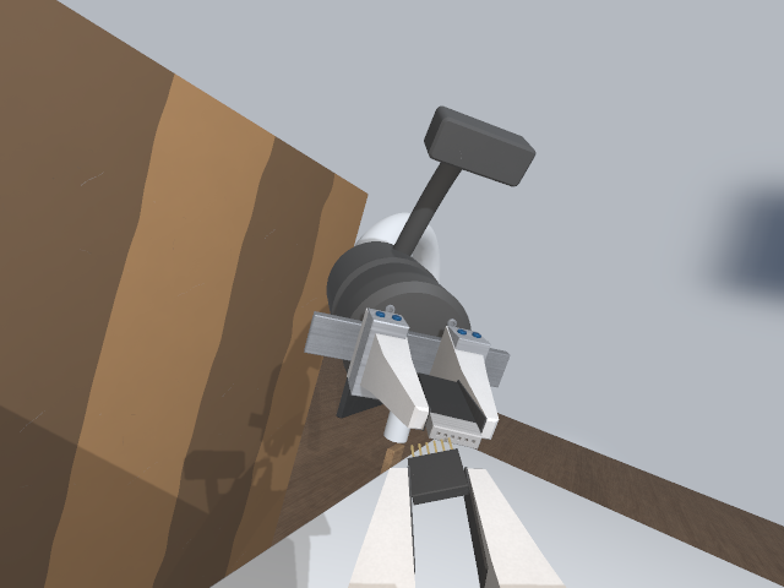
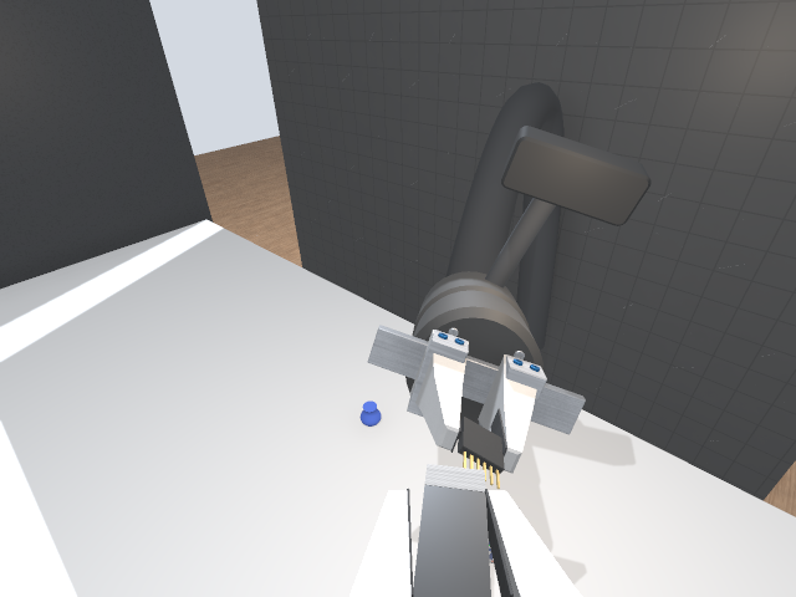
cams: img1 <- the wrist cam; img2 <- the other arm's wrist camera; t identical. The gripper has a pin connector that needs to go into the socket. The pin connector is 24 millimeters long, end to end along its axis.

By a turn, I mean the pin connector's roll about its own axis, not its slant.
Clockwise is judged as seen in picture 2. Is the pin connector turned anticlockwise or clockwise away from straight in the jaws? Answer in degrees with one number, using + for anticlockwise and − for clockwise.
-13

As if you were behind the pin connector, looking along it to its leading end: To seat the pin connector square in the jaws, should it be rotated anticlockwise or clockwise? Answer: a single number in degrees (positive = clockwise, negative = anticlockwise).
13
